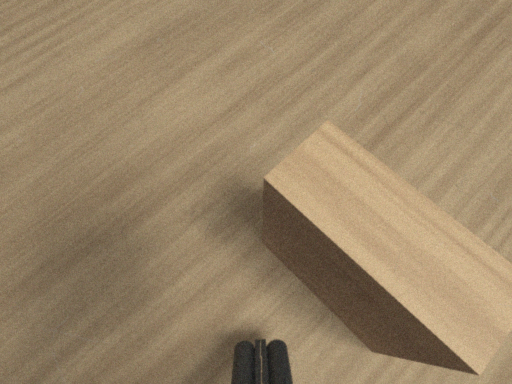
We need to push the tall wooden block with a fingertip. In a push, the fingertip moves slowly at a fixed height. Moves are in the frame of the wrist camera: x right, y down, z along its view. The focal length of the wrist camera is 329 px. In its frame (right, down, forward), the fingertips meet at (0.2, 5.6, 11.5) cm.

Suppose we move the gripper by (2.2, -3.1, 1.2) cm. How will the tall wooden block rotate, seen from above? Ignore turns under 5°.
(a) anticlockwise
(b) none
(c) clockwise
c

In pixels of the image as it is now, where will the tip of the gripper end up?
(316, 256)

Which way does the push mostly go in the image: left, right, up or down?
up

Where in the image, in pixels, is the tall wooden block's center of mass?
(354, 257)
